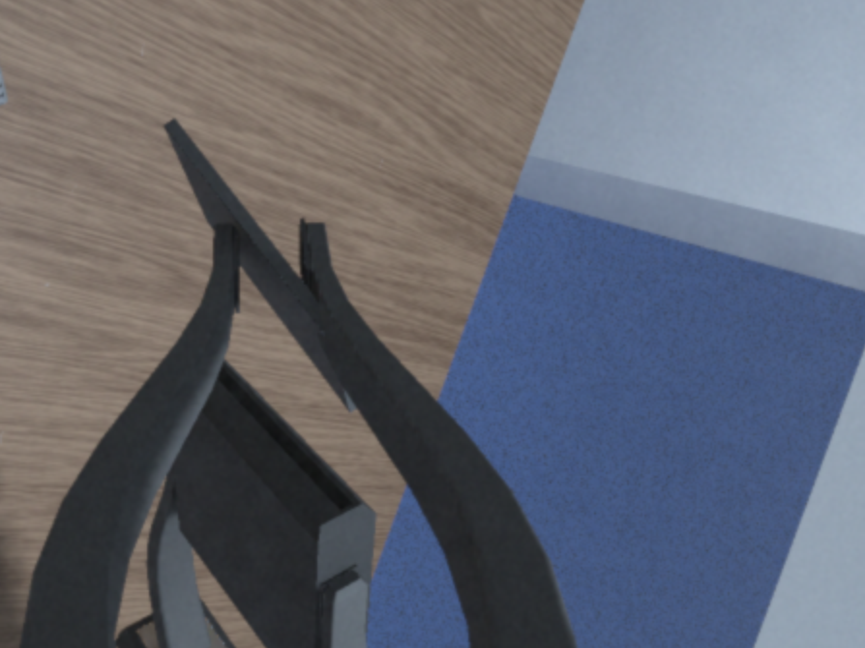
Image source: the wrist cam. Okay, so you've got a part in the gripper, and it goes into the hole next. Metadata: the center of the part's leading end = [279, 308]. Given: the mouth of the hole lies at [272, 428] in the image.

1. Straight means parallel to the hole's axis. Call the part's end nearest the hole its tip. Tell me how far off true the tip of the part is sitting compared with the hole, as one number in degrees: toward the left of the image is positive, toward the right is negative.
-8°
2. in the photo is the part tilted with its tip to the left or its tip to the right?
right
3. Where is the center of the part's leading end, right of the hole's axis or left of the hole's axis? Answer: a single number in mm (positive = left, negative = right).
-2
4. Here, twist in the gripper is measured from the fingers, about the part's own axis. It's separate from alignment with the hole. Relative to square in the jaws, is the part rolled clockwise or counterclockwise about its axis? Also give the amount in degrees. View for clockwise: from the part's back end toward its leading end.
32° counterclockwise
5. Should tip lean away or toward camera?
toward
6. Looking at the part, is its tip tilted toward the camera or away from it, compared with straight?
away
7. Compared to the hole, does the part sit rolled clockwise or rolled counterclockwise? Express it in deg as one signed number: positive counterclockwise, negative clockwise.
-2
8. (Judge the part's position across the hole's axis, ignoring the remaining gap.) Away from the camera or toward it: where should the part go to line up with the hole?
Toward it
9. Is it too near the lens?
No
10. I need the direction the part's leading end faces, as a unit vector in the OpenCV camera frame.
[0.16, 0.46, 0.87]
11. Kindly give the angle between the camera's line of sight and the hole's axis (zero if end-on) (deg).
47
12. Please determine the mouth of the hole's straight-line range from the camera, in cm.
24.3 cm
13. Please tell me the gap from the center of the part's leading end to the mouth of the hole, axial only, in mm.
34
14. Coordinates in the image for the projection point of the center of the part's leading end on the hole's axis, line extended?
[272, 318]
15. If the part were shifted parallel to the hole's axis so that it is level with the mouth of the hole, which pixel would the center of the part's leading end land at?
[278, 417]
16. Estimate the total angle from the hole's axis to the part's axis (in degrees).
33
